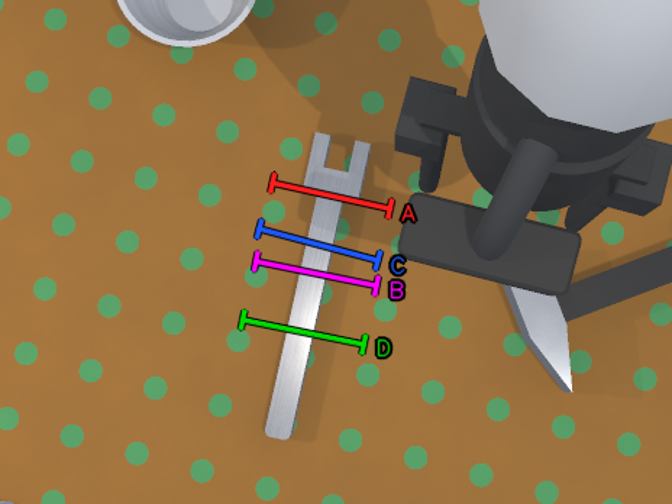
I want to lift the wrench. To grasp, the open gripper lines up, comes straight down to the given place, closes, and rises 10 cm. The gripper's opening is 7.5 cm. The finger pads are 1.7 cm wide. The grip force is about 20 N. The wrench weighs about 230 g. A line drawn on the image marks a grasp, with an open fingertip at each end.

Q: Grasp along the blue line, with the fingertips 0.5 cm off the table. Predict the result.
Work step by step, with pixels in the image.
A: Open fingertips: (259, 228) and (377, 260)
Way in: clear.
The fingers overlap it by 0.5 cm from their tips.
They meet a corner or a slope.
That's too steep for friction to hold.
Answer: It slips out of the fingers as they lift.
